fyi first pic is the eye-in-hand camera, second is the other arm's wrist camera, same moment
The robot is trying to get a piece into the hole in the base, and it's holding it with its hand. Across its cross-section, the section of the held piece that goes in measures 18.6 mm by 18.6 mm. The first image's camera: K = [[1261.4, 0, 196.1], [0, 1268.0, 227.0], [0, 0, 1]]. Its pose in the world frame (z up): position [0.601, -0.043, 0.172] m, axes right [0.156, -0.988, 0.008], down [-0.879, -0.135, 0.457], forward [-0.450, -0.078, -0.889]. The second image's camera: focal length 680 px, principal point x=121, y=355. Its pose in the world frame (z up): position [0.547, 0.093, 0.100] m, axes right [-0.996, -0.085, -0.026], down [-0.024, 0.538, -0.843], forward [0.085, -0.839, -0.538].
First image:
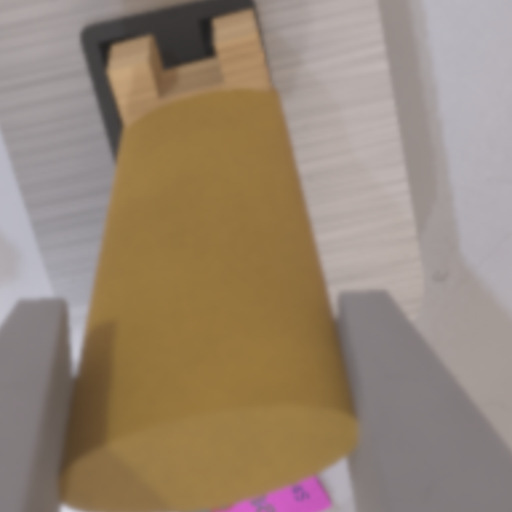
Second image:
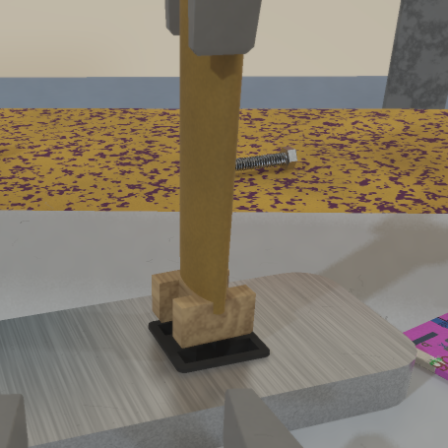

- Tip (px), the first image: x=200, y=91
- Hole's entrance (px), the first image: x=184, y=93
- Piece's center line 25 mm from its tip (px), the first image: x=201, y=168
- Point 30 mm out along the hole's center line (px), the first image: x=184, y=189
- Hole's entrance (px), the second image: x=206, y=336
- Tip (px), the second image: x=200, y=323
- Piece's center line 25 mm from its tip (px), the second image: x=204, y=228
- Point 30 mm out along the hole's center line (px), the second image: x=212, y=221
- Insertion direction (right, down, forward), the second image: [0.03, 0.84, 0.54]
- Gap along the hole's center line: 2.6 mm
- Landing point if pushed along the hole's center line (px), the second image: x=200, y=332
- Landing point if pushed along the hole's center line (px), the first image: x=200, y=84

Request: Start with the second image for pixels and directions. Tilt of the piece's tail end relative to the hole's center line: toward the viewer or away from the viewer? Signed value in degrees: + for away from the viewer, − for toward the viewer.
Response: 0

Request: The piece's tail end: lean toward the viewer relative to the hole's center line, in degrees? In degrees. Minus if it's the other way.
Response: 0

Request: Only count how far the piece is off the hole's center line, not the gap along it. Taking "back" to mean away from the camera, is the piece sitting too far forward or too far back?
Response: too far back

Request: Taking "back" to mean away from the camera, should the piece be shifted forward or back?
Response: forward

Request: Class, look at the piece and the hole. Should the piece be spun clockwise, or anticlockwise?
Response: clockwise

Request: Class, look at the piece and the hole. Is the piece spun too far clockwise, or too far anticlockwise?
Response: anticlockwise

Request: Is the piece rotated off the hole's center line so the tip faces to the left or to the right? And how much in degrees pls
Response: 0 degrees

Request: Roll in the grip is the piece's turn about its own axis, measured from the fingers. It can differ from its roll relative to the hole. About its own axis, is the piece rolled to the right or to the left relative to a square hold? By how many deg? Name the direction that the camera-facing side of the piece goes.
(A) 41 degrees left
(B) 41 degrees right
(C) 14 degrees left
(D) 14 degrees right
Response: D

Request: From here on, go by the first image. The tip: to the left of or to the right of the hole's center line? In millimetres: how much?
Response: 2.2 mm right

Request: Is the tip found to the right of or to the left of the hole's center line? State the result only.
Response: Right
